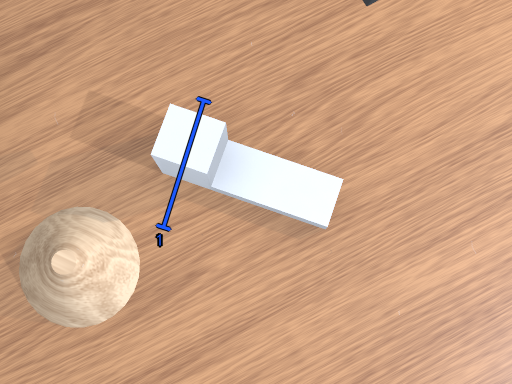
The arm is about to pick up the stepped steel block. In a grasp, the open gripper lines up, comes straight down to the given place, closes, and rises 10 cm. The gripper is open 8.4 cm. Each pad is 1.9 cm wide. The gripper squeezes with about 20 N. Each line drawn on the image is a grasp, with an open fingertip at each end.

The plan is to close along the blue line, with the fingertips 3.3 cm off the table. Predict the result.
It's held firmly, and lifts cleanly.
